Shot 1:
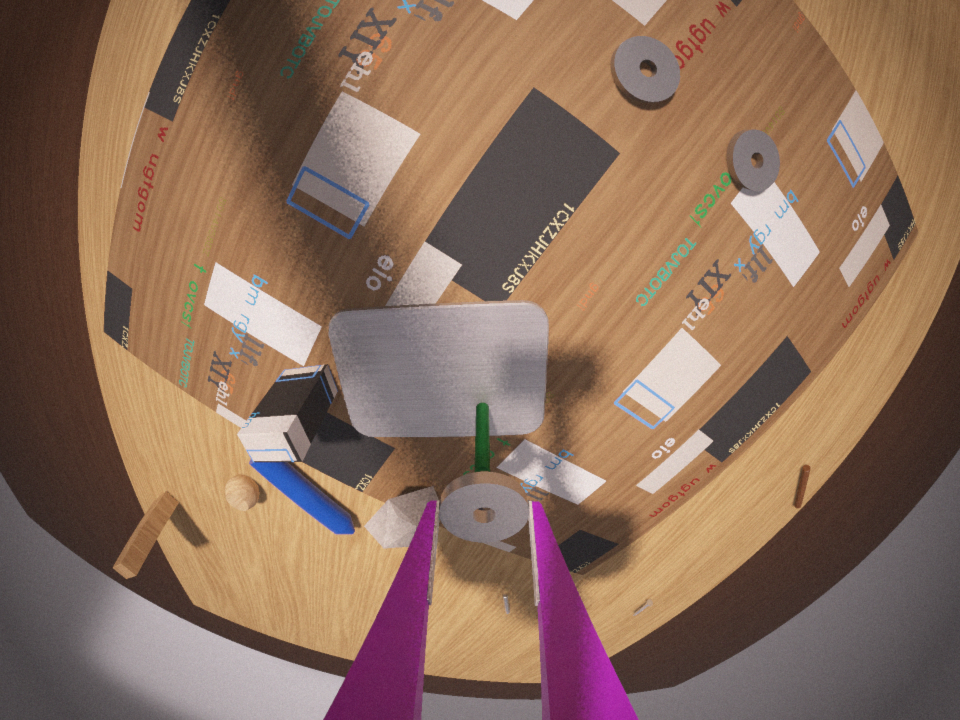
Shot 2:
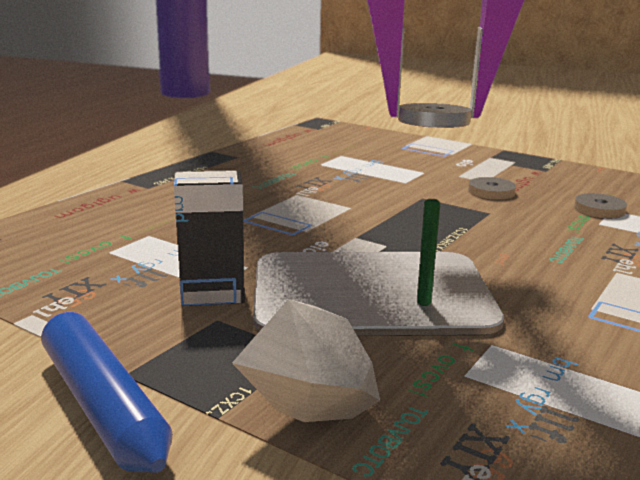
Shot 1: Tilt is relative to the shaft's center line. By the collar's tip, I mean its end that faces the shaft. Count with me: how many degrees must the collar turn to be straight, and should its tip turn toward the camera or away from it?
5 degrees, toward the camera.
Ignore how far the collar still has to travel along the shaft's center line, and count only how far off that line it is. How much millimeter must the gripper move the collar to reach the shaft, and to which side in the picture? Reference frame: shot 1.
0.6 mm to the left
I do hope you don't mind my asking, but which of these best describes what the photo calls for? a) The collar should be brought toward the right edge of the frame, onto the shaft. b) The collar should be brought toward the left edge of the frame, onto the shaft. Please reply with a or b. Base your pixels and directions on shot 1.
b
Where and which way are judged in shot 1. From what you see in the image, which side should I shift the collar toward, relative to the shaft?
The left
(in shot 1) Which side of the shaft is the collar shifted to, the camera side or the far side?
The camera side, 14.3 mm.
